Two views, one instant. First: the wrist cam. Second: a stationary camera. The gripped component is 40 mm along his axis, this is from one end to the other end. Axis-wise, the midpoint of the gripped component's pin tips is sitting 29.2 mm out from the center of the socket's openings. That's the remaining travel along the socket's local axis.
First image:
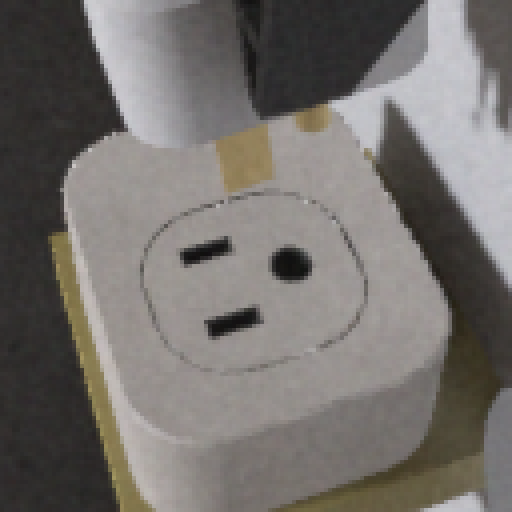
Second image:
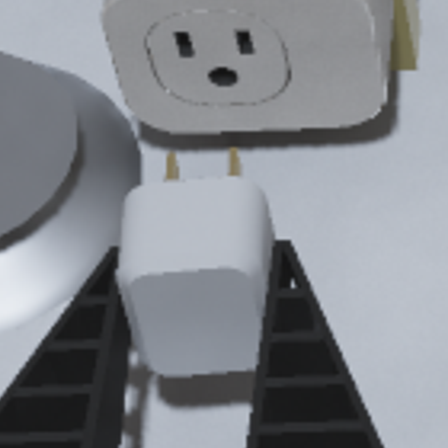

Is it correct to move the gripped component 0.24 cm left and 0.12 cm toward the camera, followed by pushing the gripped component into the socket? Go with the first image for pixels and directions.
No. Swing the gripped component's tail end 6.0° right, pivoting on its tip. Then make that move, and guide it straight in.
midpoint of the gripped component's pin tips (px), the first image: [270, 136]
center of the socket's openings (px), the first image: [253, 275]
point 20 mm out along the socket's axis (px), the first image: [252, 188]
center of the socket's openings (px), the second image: [218, 59]
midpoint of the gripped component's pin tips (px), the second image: [208, 176]
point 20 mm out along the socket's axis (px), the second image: [209, 133]
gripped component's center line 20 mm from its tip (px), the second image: [204, 248]
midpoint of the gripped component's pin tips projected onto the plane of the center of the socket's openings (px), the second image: [222, 67]
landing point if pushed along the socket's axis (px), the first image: [269, 269]
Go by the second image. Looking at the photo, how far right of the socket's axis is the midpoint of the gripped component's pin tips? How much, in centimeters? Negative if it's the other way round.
+0.09
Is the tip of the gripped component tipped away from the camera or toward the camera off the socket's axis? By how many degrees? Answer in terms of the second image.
5.8° away
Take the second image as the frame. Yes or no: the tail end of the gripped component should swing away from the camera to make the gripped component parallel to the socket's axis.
yes
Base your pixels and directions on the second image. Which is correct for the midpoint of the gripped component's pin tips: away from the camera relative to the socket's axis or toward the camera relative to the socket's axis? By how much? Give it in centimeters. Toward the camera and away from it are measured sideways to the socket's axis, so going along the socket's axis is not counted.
0.25 cm away
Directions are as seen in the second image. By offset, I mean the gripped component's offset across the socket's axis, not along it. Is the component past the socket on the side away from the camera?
Yes
